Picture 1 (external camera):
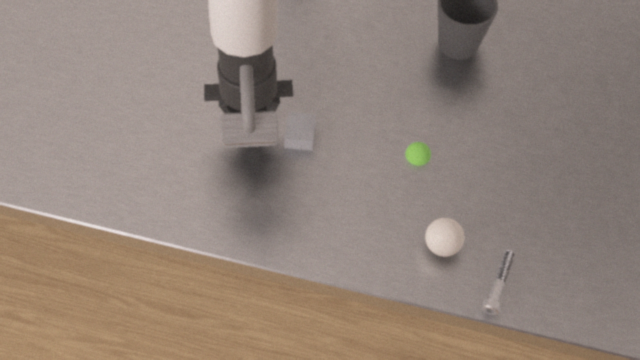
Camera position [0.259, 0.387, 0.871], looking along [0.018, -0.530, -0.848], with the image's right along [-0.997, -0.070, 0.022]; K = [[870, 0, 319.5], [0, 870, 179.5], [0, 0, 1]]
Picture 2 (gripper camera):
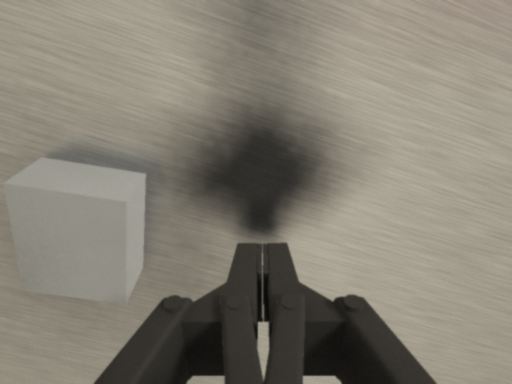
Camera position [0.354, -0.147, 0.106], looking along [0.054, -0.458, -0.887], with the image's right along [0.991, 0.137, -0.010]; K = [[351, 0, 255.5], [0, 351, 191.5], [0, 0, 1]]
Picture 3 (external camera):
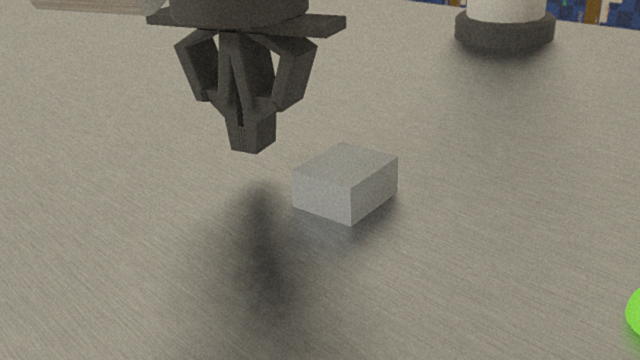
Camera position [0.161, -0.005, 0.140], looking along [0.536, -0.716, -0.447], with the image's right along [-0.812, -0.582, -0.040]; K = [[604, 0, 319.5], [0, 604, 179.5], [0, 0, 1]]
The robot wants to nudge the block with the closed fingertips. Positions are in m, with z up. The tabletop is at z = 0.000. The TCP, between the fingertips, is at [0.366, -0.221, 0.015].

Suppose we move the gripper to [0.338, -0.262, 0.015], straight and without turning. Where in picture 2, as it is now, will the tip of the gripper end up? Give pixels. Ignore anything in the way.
[174, 342]

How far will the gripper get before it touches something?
All the way

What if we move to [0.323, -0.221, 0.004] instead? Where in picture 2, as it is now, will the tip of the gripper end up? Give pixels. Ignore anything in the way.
[143, 233]
